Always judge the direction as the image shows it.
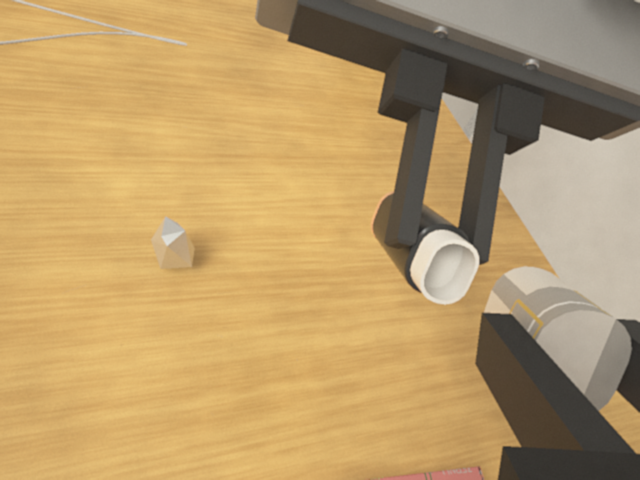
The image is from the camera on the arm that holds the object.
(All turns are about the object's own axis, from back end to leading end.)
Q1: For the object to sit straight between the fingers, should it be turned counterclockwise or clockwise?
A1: counterclockwise
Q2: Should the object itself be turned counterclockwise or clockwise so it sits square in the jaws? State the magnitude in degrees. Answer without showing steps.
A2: 11° counterclockwise
